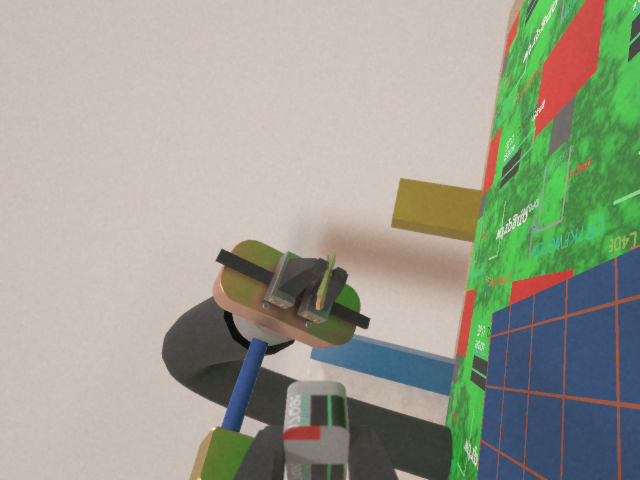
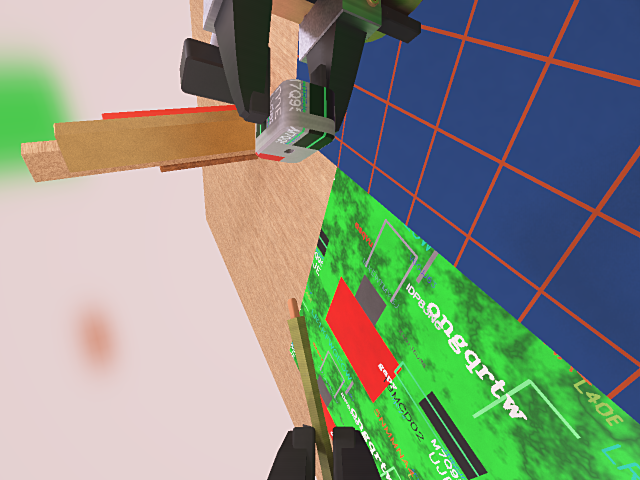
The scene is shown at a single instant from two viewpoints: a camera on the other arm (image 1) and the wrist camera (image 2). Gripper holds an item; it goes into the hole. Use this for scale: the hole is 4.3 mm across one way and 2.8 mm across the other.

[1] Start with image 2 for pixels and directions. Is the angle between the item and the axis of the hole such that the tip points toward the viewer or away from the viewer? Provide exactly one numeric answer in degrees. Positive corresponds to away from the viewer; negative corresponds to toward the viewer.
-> 9
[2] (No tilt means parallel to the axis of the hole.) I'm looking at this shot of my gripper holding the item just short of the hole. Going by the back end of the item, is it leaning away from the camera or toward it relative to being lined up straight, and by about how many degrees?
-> Toward the camera, 9°
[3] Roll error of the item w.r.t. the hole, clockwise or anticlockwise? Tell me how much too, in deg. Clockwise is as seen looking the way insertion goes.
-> Unclear from this view: probably between 7° clockwise and 24° anticlockwise. A closer look or another angle would help.
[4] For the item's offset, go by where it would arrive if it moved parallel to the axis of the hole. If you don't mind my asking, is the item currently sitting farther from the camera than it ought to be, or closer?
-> closer
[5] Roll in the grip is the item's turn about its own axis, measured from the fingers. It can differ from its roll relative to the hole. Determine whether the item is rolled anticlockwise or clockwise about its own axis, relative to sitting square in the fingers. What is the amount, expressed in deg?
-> Unclear from this view: probably between 35° clockwise and 5° clockwise. I'd look again from closer, or from another side.
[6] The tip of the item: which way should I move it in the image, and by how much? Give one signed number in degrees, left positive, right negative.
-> -12°
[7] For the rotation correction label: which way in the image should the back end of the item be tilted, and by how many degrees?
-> Left, 12°
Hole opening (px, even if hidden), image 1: (316, 404)
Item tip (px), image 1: (318, 307)
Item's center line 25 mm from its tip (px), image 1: (324, 286)
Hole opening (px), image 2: (289, 151)
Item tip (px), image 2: (291, 298)
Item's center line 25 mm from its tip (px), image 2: (307, 374)
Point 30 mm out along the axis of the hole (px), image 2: (289, 234)
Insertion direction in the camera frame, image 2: [-0.01, -1.00, 0.09]
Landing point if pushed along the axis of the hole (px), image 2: (291, 150)
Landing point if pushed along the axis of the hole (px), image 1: (317, 407)
